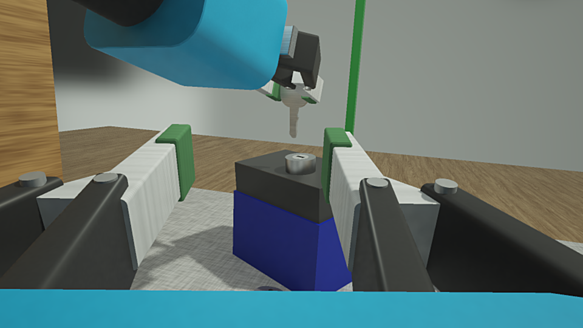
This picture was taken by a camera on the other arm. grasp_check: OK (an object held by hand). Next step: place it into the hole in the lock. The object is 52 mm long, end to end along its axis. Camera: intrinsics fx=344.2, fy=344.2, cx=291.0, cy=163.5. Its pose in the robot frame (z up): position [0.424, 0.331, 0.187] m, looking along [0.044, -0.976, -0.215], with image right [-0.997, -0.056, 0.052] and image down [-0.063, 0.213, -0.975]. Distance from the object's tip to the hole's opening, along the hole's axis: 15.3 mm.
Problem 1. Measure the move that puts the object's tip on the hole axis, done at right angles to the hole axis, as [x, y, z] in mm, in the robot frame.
[-5.5, 5.3, 0.0]
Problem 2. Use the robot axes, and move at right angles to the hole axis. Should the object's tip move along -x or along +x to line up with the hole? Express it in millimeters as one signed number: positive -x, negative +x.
+5
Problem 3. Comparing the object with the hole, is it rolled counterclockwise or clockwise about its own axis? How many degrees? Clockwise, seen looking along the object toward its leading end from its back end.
Hard to tell from this view: probably between 3.0° clockwise and 49.0° counterclockwise. I'd look again from closer, or from another side.
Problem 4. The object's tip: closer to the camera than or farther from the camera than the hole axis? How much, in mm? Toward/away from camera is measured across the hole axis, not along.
Hard to tell from this view: probably between 4 mm farther and 18 mm farther. I'd look again from closer, or from another side.
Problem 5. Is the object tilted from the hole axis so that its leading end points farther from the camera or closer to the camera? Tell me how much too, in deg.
1.8° closer
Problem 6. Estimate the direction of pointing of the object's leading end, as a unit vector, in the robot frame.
[-0.04, -0.04, -1.00]
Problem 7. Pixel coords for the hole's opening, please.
[300, 156]
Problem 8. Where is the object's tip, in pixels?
[294, 137]
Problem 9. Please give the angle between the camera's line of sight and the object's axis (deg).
79.8
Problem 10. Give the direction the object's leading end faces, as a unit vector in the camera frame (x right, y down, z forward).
[-0.01, 0.97, 0.25]
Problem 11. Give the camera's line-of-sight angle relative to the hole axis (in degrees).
74.9
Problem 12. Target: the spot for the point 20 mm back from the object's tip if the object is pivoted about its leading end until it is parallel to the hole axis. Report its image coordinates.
[293, 114]
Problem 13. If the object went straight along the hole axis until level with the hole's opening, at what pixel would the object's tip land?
[294, 155]
